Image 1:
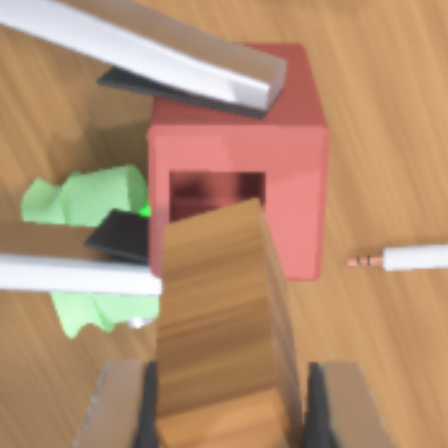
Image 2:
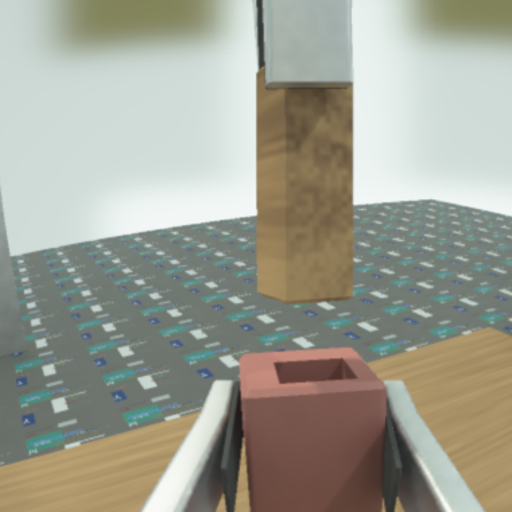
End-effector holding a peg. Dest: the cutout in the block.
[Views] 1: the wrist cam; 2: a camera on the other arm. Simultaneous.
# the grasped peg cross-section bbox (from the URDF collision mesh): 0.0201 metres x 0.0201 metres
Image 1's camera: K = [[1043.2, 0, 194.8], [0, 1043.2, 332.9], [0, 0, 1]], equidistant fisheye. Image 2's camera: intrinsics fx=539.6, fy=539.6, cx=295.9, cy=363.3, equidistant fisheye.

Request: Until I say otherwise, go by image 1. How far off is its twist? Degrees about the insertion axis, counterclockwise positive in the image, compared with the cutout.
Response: +19
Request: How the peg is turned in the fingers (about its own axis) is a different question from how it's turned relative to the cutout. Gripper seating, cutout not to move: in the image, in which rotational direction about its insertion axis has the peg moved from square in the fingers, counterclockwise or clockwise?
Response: Counterclockwise
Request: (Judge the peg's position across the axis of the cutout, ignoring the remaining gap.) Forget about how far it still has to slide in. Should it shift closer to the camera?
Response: No
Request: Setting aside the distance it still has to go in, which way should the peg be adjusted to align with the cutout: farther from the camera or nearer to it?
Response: Farther
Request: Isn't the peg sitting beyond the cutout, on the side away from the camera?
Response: No
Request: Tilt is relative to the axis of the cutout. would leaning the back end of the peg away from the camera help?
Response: no
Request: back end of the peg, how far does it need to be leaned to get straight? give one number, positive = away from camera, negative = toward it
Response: -2°
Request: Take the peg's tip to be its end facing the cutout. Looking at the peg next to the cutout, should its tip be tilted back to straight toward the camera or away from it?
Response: Its tip should be tilted back away from the camera.
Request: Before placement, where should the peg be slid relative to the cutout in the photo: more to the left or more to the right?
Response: It should be slid more to the left.
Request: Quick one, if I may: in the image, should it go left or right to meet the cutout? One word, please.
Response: left
